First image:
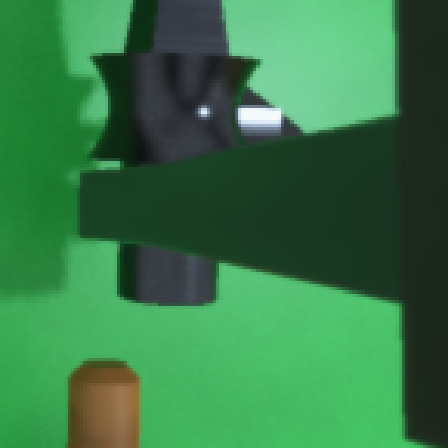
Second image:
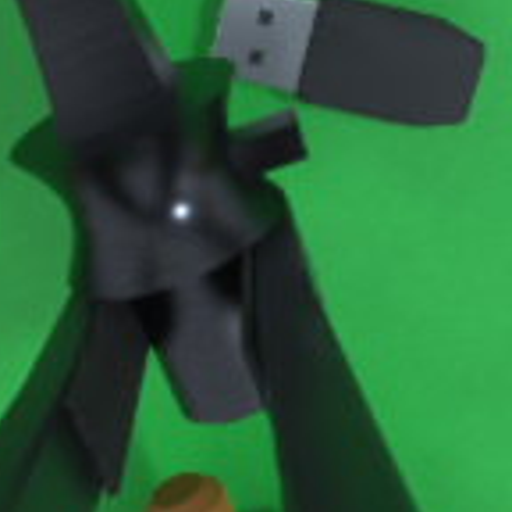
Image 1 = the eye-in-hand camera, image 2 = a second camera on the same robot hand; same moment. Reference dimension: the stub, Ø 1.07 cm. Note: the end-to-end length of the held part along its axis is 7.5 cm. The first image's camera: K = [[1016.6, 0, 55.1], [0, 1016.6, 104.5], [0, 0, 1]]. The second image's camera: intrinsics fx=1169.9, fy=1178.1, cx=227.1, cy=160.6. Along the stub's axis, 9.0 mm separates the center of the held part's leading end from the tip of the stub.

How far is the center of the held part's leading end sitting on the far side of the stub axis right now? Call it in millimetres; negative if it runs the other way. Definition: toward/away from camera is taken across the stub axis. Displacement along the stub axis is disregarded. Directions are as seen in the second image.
0
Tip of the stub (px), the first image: (105, 363)
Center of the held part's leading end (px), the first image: (167, 297)
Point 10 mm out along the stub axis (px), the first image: (106, 295)
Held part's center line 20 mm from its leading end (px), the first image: (171, 168)
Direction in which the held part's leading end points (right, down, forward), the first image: [-0.04, 1.00, -0.03]
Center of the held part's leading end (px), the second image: (239, 385)
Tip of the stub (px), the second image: (176, 489)
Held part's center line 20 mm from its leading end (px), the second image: (178, 242)
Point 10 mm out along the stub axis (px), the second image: (146, 421)
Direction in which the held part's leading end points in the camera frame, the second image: [0.35, 0.88, 0.33]
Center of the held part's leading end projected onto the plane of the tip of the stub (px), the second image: (264, 447)
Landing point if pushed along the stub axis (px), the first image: (165, 356)
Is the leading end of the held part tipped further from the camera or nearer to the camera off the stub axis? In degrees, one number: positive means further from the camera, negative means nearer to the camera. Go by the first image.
2
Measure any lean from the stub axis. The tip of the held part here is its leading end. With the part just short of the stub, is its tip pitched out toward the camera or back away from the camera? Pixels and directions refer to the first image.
Back away from the camera
